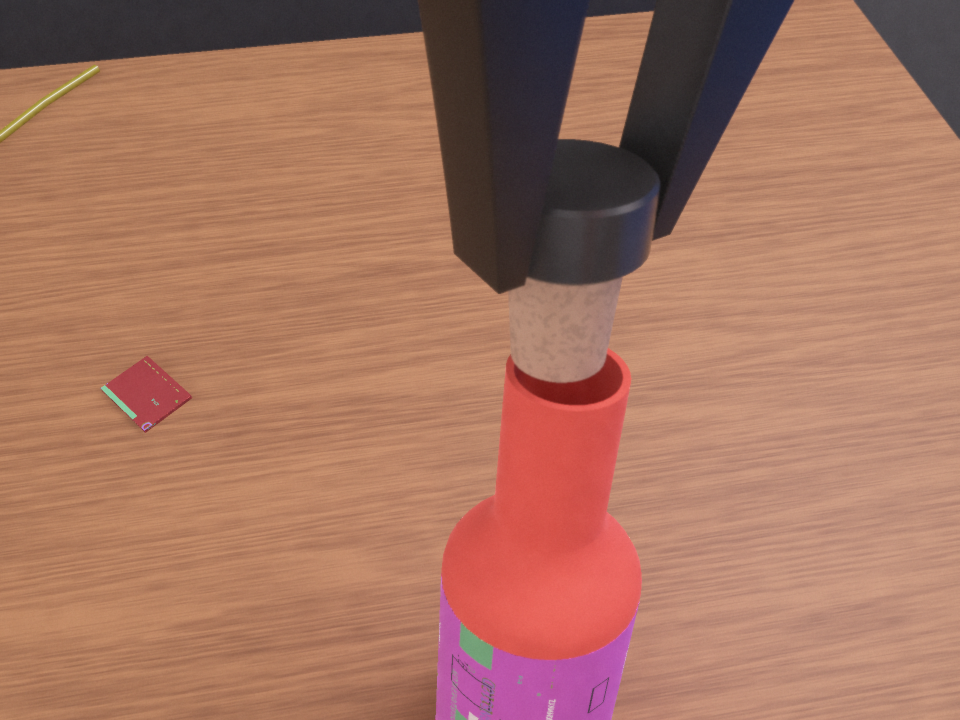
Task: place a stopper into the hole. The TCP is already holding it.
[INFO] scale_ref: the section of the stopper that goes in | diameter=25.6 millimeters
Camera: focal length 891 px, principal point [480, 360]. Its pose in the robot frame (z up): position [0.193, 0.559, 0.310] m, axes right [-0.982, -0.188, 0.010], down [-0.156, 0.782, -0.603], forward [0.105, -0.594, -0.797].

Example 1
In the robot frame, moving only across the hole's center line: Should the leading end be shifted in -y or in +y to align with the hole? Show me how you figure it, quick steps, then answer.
Move right ≈ 3.0 mm, along [-1.00, -0.03, 0.01]
Move away from the camera ≈ -3.2 mm, along [0.03, -0.95, -0.30]
y: 3.0 × -0.03 + -3.2 × -0.95 = 3.0 mm
=> +y

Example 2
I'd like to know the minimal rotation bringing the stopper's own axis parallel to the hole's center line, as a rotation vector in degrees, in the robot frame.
[2, -2, -1]

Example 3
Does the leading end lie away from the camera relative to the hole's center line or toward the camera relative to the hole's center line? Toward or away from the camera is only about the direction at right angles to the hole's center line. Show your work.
Leading end at [558, 352], hole at [568, 371]
Gap along the axis ≈ 2.6 mm
Pushed straight in, it lands at [556, 361]
Its miss has a component of 7.9 px away from the camera
Scale that way ≈ 2.46 px/mm
Offset = 7.9 / 2.46 = 3.2 mm
=> away

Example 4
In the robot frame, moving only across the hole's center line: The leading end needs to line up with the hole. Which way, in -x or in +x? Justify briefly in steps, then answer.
Move right ≈ 3.0 mm, along [-1.00, -0.03, 0.01]
Move away from the camera ≈ -3.2 mm, along [0.03, -0.95, -0.30]
x: 3.0 × -1.0 + -3.2 × 0.03 = -3.1 mm
=> -x

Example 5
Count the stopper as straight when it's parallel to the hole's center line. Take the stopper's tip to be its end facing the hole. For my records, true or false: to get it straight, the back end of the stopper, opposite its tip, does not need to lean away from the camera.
False

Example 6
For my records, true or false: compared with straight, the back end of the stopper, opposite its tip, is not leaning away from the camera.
True

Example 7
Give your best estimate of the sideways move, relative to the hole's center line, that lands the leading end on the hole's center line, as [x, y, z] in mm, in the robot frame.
[-3.1, 3.0, 1.0]

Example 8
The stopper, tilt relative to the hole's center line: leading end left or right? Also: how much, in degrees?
right, 2 degrees

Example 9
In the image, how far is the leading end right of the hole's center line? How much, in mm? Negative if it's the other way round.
-3.0

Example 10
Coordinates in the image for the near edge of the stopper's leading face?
[554, 381]

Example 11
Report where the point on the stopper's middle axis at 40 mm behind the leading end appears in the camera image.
[570, 200]

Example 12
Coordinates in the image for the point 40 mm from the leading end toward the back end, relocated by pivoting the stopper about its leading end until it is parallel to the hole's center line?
[577, 198]

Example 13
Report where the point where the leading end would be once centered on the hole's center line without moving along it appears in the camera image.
[569, 362]
